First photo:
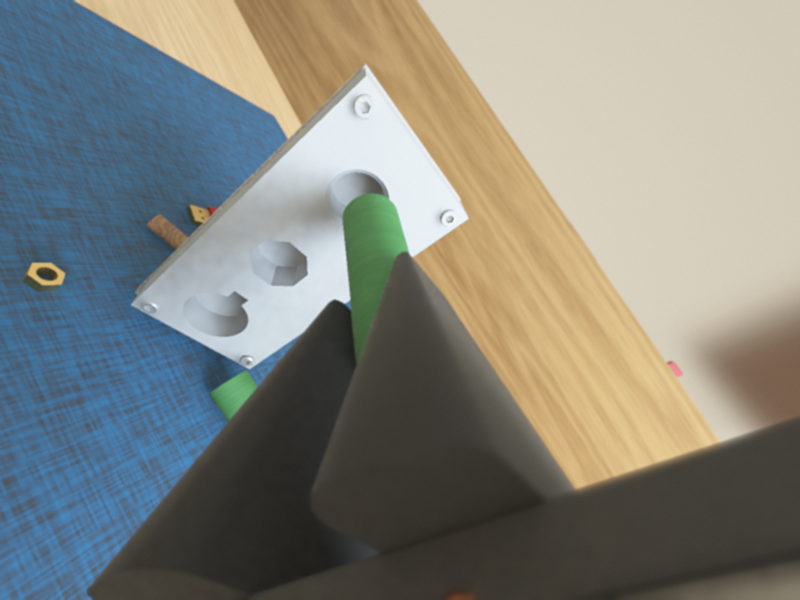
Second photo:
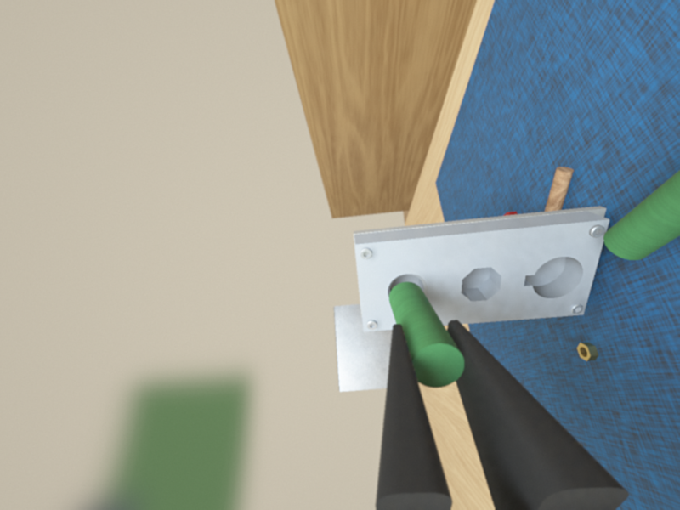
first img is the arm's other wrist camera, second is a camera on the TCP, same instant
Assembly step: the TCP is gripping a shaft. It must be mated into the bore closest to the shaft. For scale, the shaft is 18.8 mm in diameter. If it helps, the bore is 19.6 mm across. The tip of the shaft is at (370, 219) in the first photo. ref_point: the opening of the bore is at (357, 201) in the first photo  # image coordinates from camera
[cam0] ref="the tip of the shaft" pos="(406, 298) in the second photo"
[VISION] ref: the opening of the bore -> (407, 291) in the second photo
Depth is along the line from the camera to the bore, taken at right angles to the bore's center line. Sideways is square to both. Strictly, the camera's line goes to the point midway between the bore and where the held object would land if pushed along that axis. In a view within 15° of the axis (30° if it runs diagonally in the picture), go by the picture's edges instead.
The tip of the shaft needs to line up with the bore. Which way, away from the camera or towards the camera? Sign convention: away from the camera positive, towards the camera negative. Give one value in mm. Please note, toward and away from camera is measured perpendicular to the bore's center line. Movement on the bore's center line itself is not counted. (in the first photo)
-0.8
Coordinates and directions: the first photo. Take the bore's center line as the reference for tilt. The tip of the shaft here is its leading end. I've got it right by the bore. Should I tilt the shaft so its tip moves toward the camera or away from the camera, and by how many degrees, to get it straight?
Tip away from the camera, 6°
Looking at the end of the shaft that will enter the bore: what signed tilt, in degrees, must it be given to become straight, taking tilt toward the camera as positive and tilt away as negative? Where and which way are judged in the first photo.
-6°
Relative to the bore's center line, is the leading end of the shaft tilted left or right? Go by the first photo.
Left
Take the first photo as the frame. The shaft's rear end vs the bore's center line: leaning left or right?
Right
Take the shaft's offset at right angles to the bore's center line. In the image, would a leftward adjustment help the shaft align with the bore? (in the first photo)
Yes
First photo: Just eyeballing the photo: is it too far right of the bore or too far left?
It's too far right.
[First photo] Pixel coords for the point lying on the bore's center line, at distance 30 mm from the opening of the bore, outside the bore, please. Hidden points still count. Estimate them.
(358, 246)
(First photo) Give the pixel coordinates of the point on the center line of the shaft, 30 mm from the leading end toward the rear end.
(382, 280)
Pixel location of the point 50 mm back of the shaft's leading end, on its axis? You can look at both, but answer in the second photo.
(431, 354)
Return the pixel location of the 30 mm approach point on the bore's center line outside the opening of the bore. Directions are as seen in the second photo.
(419, 323)
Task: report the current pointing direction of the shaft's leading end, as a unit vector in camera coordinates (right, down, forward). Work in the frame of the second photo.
[0.03, -0.30, 0.95]
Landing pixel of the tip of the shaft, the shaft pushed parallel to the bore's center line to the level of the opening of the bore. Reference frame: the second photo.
(402, 286)
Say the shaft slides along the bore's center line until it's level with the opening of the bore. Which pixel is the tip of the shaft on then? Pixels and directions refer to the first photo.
(369, 203)
